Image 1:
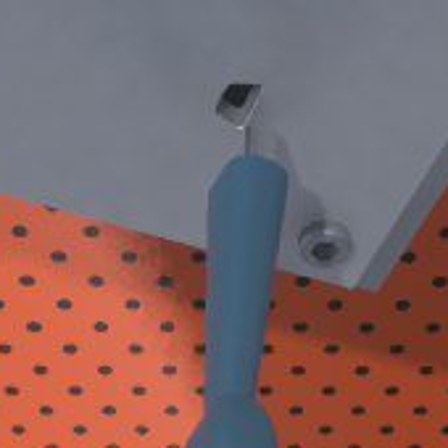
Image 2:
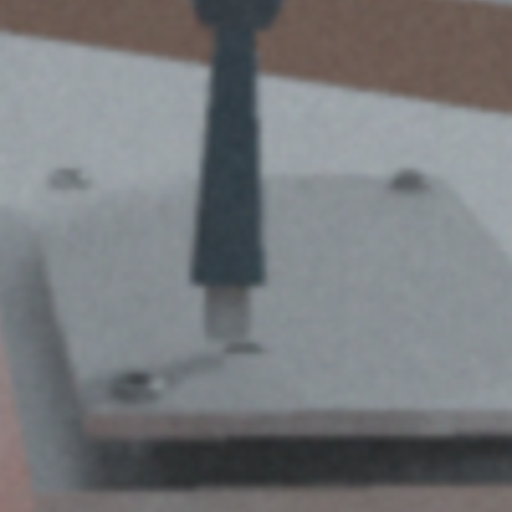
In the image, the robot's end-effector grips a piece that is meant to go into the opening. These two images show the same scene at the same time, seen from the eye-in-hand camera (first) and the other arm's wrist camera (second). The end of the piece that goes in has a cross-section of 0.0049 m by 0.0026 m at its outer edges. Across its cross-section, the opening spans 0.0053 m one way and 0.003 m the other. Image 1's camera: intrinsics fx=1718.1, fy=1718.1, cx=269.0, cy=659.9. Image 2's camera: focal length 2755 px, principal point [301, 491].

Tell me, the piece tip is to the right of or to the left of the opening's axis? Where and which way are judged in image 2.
left
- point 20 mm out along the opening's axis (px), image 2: [248, 166]
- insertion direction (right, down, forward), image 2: [-0.05, 0.93, 0.36]
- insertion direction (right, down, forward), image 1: [-0.01, -0.87, 0.50]
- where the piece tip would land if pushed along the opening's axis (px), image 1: [252, 127]
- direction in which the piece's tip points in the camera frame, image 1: [0.06, -0.85, 0.52]
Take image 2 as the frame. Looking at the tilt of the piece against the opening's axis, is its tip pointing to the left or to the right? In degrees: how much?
1 deg right
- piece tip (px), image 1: [252, 142]
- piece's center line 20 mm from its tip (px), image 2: [231, 150]
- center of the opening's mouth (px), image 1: [236, 103]
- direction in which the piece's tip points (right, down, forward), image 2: [-0.04, 0.95, 0.30]
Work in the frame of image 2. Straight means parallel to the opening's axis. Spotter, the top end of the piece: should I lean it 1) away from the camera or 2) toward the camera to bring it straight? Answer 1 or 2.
2
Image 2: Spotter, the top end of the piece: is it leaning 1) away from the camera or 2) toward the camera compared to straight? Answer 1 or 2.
1
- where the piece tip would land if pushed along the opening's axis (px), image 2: [225, 355]
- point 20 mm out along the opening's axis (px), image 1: [237, 271]
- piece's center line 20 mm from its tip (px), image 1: [238, 305]
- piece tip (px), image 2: [225, 338]
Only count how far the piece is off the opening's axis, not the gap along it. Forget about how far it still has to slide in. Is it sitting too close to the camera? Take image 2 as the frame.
Yes
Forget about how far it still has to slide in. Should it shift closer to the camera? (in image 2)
No
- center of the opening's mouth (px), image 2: [241, 348]
